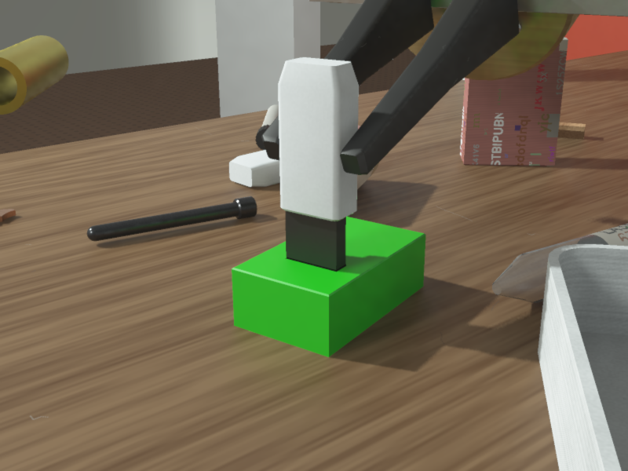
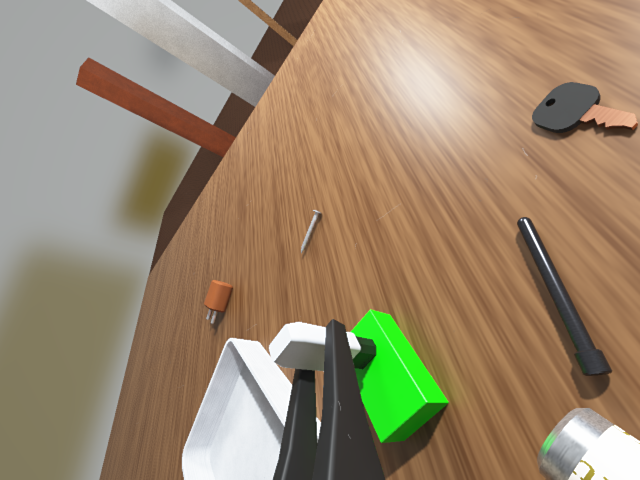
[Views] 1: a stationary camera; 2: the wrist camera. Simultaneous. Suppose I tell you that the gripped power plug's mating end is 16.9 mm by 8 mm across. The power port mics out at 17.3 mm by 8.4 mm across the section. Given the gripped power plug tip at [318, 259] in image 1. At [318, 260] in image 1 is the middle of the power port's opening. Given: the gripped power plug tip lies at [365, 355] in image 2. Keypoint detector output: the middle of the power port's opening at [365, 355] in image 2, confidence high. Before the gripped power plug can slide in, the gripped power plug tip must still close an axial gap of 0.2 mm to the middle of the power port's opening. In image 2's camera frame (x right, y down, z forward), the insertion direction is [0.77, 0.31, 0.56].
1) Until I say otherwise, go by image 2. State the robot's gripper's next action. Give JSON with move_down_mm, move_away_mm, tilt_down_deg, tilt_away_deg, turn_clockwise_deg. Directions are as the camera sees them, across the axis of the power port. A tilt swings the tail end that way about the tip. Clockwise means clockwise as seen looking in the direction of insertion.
{"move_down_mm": 0.0, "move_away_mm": 0.1, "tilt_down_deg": 0, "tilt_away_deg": 0, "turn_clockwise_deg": 0}
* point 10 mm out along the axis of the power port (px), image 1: [318, 226]
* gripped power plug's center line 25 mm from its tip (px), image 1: [318, 174]
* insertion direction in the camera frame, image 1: [0.01, 0.93, 0.36]
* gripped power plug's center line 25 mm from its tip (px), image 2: [331, 350]
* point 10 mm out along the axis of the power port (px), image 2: [352, 353]
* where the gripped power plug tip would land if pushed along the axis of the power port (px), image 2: [366, 355]
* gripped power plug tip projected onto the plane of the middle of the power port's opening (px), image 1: [318, 260]
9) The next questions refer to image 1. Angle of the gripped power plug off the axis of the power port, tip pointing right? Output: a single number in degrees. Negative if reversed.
0
